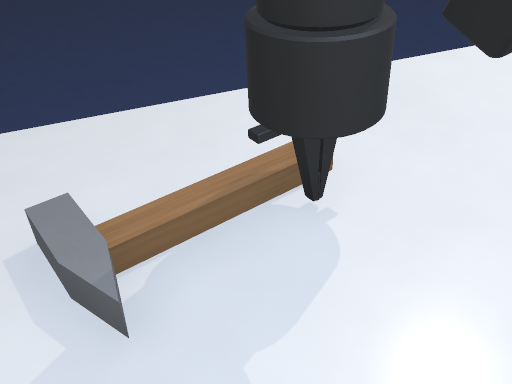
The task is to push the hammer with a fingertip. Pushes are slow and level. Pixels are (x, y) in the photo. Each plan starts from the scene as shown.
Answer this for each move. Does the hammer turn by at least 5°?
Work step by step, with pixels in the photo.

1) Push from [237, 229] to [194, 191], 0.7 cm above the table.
Center of mass: [94, 246]
Looking along the push, its line passes 7.6 cm right of the center of mass.
Pushing on the right turns it counterclockwise.
Answer: Yes.

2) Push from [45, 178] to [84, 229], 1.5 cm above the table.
Center of mass: [94, 246]
Looking along the push, its line passes 0.1 cm left of the center of mass.
That leaves almost no lever to turn it.
Answer: No.

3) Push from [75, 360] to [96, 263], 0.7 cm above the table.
Center of mass: [94, 246]
Looking along the push, its line passes 0.1 cm right of the center of mass.
The fingertip meets that side 43° from head-on, so it slides along it, and the force ends up right of the center of mass.
That turns it counterclockwise.
Answer: Yes.

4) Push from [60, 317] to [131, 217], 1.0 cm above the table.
Center of mass: [94, 246]
Looking along the push, its line passes 0.7 cm right of the center of mass.
Pushing on the right turns it counterclockwise.
Answer: Yes.

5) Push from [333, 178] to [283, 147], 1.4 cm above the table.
Center of mass: [94, 246]
Looking along the push, its line passes 15.0 cm right of the center of mass.
Pushing on the right turns it counterclockwise.
Answer: Yes.

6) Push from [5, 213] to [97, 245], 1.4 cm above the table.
Center of mass: [94, 246]
Looking along the push, its line passes 0.1 cm left of the center of mass.
That leaves almost no lever to turn it.
Answer: No.
